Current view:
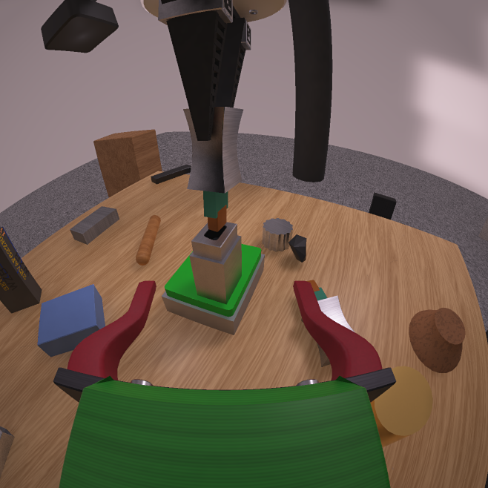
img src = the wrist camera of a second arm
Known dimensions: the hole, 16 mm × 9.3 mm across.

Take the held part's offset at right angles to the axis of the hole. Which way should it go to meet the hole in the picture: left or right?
Left

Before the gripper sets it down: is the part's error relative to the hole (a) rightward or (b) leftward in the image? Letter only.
a

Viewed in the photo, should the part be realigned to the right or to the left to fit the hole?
Left

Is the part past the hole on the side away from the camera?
Yes

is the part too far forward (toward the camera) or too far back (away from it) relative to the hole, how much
too far back, 4 mm

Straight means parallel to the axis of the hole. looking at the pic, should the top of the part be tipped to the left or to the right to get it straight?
left

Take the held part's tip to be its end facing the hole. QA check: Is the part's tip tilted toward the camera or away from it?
The tip is tilted 6.4° toward the camera.

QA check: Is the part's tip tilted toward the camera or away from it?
The tip is tilted 6.4° toward the camera.

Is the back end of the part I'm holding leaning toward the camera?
No.
